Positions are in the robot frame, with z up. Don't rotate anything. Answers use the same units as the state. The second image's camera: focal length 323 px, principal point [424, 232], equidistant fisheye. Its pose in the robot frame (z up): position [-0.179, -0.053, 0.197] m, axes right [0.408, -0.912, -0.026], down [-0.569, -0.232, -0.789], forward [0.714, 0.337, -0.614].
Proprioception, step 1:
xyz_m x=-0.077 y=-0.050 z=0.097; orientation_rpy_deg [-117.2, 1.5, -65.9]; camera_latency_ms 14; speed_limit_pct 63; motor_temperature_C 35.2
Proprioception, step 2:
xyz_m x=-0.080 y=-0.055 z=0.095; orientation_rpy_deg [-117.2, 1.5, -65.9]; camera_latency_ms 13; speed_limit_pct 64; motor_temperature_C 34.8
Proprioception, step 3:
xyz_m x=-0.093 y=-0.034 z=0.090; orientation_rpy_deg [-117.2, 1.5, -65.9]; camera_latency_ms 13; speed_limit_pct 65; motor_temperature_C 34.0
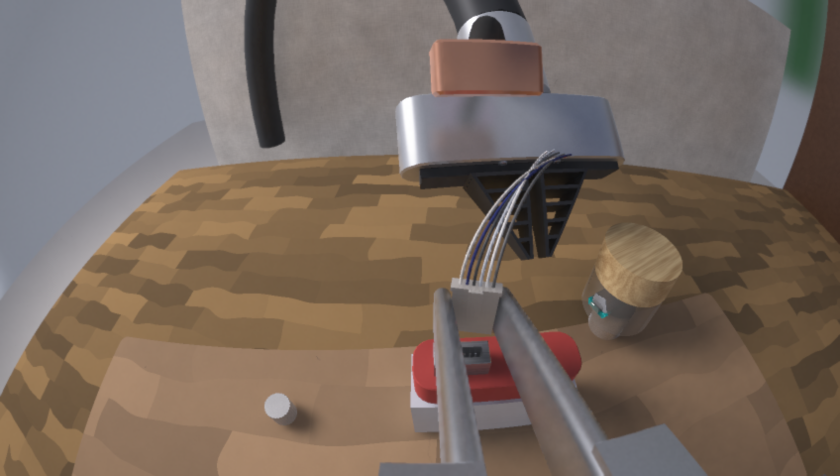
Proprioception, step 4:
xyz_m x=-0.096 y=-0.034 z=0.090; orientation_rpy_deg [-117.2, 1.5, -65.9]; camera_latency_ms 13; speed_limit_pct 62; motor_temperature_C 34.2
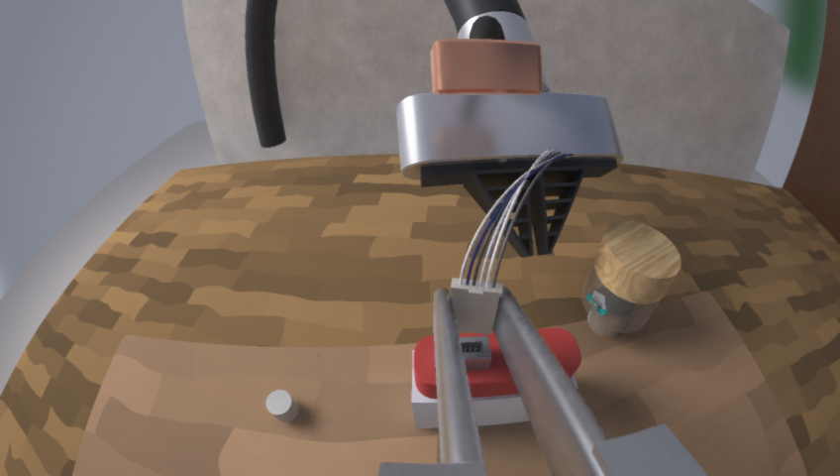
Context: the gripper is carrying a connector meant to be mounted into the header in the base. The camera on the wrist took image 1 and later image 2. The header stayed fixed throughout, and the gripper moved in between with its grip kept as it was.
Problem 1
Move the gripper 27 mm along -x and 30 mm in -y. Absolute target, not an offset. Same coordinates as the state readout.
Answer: x=-0.123 y=-0.064 z=0.090
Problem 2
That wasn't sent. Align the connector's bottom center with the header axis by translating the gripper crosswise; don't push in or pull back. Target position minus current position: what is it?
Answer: x=-0.004 y=0.001 z=0.000
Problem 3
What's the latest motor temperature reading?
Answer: 34.2 C
